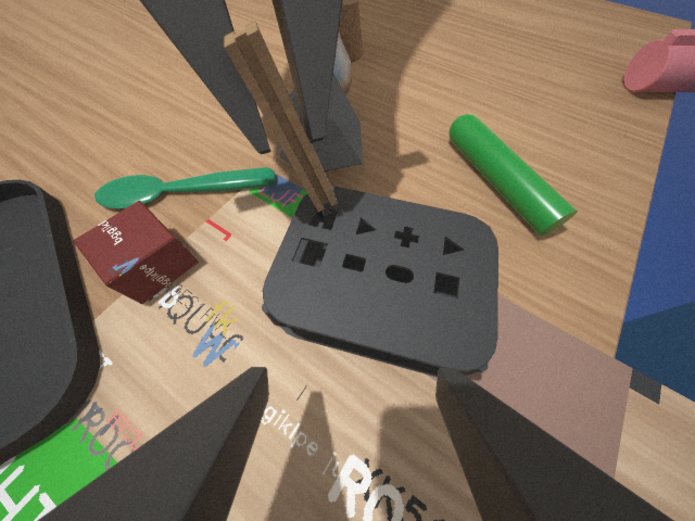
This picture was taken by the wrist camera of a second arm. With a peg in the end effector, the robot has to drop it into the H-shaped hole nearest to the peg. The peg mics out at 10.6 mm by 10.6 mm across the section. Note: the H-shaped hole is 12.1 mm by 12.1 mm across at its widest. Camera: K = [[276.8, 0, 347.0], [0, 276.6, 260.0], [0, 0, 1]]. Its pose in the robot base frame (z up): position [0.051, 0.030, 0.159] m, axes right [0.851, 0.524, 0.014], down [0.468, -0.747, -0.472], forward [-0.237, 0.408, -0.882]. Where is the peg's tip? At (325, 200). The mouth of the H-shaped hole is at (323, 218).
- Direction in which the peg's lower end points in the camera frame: [0.29, 0.51, 0.81]
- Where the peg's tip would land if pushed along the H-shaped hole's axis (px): (326, 210)

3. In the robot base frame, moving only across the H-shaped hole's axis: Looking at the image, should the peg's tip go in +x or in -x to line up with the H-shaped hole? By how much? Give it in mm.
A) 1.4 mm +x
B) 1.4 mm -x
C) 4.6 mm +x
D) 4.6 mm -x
A

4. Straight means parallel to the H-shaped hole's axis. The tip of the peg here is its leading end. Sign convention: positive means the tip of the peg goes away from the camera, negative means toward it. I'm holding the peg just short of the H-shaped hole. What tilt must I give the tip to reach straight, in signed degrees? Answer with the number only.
6

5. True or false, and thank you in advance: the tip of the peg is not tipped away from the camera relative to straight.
True

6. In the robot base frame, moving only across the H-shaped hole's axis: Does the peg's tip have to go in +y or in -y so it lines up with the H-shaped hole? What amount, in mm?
-y, 5.1 mm

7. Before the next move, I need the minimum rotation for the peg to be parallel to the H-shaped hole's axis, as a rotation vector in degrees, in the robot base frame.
[-6, 17, 0]

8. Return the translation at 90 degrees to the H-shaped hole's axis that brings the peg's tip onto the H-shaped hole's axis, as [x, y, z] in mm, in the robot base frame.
[1.4, -5.1, 0.0]

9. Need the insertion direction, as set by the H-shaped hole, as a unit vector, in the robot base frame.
[0.00, 0.00, -1.00]

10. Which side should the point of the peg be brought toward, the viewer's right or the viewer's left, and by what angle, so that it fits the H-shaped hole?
The viewer's left, 17°

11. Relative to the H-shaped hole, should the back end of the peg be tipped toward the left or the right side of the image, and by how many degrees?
Toward the right side, 17 degrees

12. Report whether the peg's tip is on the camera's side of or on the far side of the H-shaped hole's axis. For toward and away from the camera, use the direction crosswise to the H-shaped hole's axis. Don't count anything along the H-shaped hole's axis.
Far side

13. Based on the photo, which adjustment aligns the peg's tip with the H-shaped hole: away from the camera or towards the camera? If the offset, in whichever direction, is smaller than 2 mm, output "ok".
Towards

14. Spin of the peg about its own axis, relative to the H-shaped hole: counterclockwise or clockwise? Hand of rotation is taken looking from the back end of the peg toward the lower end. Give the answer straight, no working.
Counterclockwise

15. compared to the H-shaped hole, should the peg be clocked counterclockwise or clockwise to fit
clockwise
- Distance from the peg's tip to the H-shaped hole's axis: 5.3 mm
